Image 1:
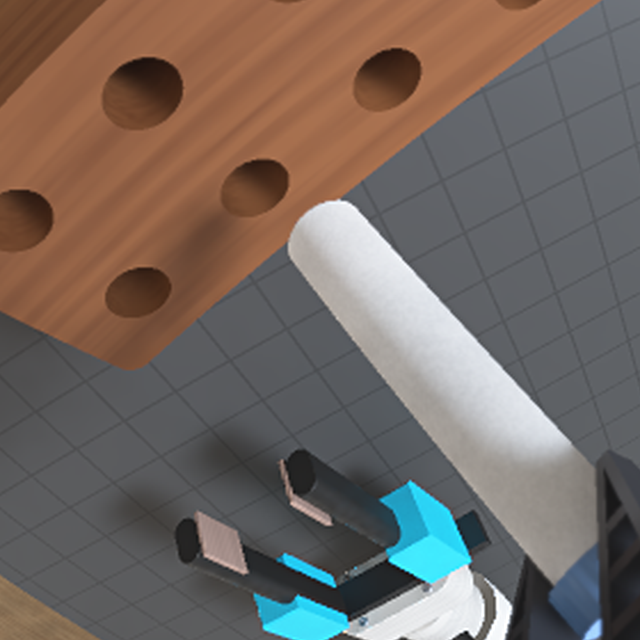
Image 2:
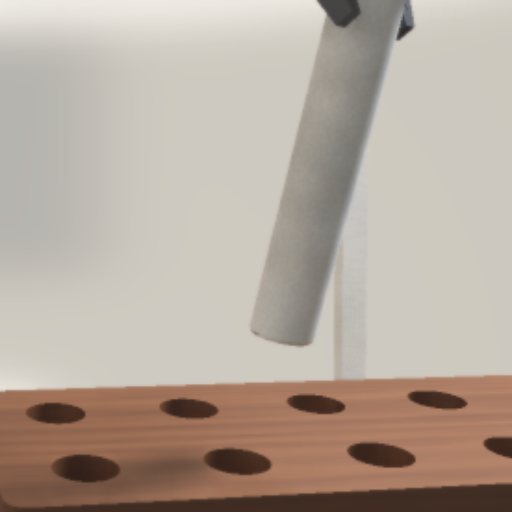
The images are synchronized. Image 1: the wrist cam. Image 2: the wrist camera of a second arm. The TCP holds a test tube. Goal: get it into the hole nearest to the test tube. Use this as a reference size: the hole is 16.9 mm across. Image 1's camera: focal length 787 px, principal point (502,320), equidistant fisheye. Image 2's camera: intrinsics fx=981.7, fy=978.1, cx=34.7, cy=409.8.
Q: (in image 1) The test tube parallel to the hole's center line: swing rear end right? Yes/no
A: No
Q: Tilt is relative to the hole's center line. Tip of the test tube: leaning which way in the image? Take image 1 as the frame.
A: Left
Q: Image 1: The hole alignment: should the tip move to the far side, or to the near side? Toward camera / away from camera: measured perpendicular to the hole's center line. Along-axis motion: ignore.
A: Far side
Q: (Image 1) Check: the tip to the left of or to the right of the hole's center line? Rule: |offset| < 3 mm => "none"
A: Right
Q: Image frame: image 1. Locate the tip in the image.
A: (322,232)
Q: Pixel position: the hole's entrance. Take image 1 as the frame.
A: (255,188)
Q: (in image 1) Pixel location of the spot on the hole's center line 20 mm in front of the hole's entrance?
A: (283,245)
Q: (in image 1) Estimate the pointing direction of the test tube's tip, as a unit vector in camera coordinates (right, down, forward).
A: [-0.61, -0.63, 0.49]
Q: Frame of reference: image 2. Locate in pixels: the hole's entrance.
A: (237,461)
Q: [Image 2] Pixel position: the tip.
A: (280,336)
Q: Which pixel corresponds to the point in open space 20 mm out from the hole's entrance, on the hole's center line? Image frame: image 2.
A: (245,385)
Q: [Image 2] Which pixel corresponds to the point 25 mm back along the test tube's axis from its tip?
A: (306,237)
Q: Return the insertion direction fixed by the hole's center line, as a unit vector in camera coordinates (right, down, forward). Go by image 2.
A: [-0.03, 0.94, 0.34]
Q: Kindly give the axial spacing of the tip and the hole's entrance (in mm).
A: 30.4
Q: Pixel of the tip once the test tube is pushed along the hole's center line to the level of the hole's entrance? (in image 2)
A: (267,449)
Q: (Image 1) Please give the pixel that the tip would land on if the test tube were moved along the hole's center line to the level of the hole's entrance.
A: (274,144)
